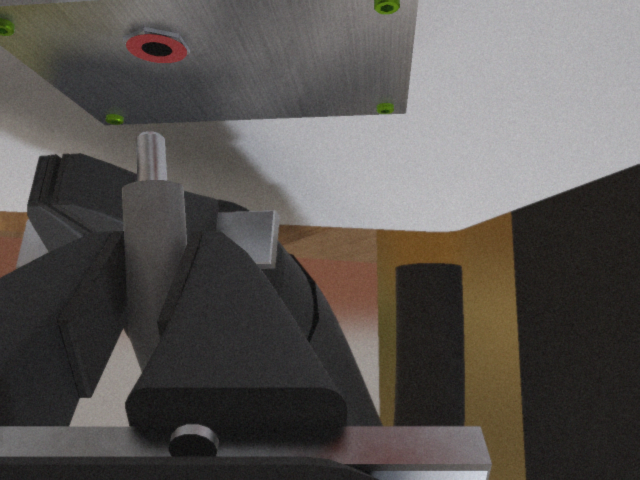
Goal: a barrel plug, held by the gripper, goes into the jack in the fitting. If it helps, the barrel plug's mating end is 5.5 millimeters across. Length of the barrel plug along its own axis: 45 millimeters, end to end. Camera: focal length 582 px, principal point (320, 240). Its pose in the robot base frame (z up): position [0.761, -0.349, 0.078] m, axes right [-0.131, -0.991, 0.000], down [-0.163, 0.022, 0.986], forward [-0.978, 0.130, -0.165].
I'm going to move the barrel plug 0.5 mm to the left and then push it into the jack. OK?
Not yet. That move goes the wrong way. Tilt the barrel plug's back end 5.6° to the left and 3.6° further from the camera, pivoting on its tip. Shift the barrel plug 0.5 mm to the right. Then slide it straight in.
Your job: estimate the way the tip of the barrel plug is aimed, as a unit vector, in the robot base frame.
[-0.02, 0.11, -0.99]
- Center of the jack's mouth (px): (157, 49)
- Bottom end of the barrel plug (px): (150, 135)
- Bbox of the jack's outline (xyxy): [141, 41, 172, 56]
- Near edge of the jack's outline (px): (157, 42)
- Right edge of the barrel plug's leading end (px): (160, 135)
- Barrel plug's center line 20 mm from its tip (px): (155, 234)
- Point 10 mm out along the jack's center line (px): (154, 96)
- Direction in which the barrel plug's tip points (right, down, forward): [-0.11, -0.97, 0.20]
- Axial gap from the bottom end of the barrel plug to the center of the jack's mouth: 17.9 mm
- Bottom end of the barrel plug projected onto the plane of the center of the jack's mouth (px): (154, 49)
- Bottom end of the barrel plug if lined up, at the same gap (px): (152, 135)
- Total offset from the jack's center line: 0.6 mm
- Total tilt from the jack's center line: 6.7°
